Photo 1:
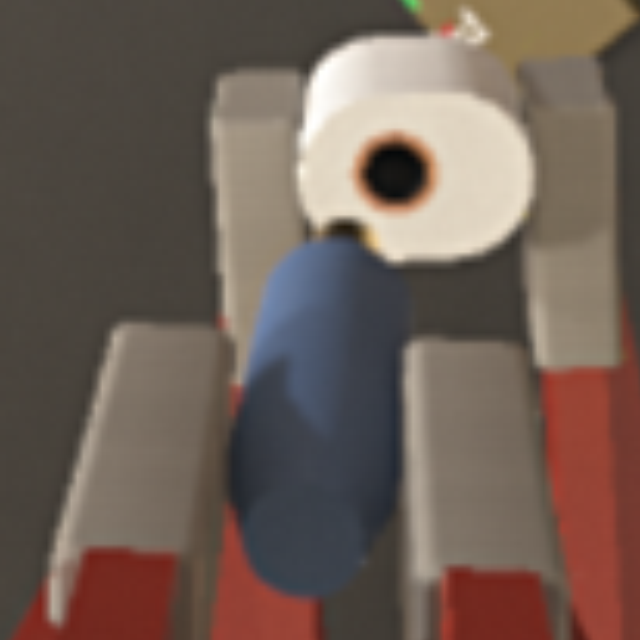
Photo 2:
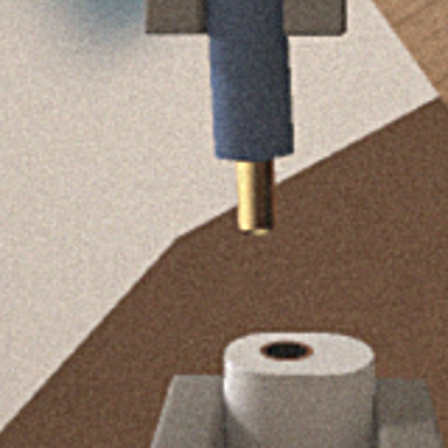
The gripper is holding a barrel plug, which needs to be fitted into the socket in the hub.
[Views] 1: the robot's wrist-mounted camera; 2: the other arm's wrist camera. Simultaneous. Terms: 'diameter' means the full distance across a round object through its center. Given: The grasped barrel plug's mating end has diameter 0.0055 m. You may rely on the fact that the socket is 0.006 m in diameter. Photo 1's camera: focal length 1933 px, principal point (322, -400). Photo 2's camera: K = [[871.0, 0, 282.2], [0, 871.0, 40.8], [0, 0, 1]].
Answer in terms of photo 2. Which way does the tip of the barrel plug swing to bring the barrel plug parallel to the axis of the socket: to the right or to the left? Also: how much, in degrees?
left, 3°

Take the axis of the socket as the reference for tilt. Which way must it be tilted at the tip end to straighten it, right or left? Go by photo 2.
left

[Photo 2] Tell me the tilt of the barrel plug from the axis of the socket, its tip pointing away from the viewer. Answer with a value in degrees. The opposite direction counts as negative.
1

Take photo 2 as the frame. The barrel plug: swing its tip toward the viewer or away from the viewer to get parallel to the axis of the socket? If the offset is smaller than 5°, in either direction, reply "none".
none

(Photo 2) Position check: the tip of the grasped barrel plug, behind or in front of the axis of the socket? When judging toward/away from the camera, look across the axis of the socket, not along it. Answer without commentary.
behind

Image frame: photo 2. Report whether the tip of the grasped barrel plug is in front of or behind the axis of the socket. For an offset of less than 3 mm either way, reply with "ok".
ok
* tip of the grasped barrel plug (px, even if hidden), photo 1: (347, 245)
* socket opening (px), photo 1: (395, 173)
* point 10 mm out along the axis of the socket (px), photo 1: (397, 219)
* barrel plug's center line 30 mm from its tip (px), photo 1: (316, 451)
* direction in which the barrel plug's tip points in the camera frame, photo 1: [0.08, -0.11, 0.99]
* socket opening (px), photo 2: (286, 350)
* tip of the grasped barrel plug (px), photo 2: (258, 230)
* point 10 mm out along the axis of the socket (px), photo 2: (286, 280)
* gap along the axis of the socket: 0.0167 m
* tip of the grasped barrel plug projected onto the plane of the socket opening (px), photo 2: (257, 347)
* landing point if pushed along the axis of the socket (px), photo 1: (348, 165)

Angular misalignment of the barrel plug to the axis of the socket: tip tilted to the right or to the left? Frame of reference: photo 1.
right

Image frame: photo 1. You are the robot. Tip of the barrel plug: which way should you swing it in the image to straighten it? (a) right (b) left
b
